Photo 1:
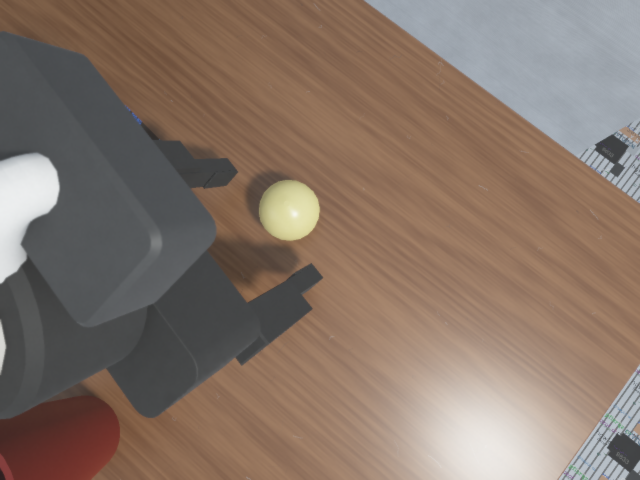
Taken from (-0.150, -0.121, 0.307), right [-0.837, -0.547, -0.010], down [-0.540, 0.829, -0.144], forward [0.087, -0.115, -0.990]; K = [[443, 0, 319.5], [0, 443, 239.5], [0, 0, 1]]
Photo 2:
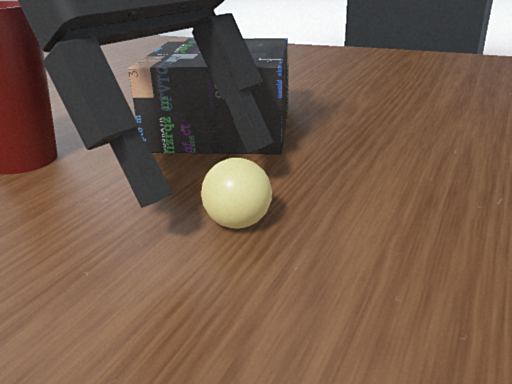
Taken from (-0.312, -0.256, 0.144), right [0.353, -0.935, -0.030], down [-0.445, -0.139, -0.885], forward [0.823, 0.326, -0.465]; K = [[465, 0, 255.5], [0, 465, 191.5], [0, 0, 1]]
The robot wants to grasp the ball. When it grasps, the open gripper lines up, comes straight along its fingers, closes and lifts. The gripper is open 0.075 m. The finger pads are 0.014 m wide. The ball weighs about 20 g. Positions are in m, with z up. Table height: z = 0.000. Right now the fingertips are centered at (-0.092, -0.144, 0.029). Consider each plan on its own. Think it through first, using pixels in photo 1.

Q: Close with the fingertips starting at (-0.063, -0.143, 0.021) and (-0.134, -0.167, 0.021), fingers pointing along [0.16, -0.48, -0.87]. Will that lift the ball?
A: Open fingertips: (232, 202) and (341, 231)
Their height above the table: 0.021 m
Way in: clear.
The fingers overlap it by 0.017 m from their tips.
Width at the pads: 0.038 m
Once gripped, the pads press on it about 15° from head-on.
Weight: about 20 g
Center of mass: (289, 210)
The pads can hold that.
Answer: Yes

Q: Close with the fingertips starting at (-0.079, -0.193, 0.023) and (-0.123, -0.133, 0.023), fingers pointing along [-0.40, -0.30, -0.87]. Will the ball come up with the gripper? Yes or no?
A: Open fingertips: (293, 153) and (299, 265)
Their height above the table: 0.023 m
Way in: clear.
The fingers overlap it by 0.020 m from their tips.
Width at the pads: 0.039 m
Once gripped, the pads press on it head-on.
Weight: about 20 g
Center of mass: (289, 210)
The pads can hold that.
Answer: Yes

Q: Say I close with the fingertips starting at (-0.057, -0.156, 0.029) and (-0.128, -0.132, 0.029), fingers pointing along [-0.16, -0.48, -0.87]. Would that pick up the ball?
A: Open fingertips: (232, 179) and (304, 269)
Their height above the table: 0.029 m
Way in: clear.
The fingers overlap it by 0.004 m from their tips.
They meet a corner or a slope.
That's too steep for friction to hold.
Answer: No.

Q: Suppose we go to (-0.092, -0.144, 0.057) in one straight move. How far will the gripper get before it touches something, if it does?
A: Path of the gripper's tip: (268, 223) to (261, 214)
Height above the table: 0.029 m to 0.057 m
Nothing is in the way.
Answer: All the way

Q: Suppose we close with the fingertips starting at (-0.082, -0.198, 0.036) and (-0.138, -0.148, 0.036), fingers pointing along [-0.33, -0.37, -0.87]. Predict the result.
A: Open fingertips: (300, 142) and (331, 255)
Their height above the table: 0.036 m
Way in: clear.
The fingers overlap it by 0.006 m from their tips.
They meet a corner or a slope.
That's too steep for friction to hold.
Answer: It slips out as the fingers close.

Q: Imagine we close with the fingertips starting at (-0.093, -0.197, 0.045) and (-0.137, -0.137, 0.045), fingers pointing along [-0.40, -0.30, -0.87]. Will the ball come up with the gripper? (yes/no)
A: Open fingertips: (313, 147) and (320, 269)
Their height above the table: 0.045 m
Way in: clear.
Between the pads: nothing. They close 0.006 m to the side of it.
Answer: no

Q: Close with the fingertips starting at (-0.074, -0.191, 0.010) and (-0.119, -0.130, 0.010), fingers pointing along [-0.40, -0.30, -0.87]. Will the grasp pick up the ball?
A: Open fingertips: (287, 159) and (292, 266)
Their height above the table: 0.010 m
Way in: clear.
The fingers overlap it by 0.029 m from their tips.
Width at the pads: 0.039 m
Once gripped, the pads press on it head-on.
Weight: about 20 g
Center of mass: (289, 210)
The pads can hold that.
Answer: Yes

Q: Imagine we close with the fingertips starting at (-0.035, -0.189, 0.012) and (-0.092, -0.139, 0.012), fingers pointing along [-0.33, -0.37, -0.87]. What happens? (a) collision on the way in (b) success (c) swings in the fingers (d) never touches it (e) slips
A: Open fingertips: (239, 131) and (266, 233)
Their height above the table: 0.012 m
Way in: a finger hits the ball at (267, 230).
Answer: a
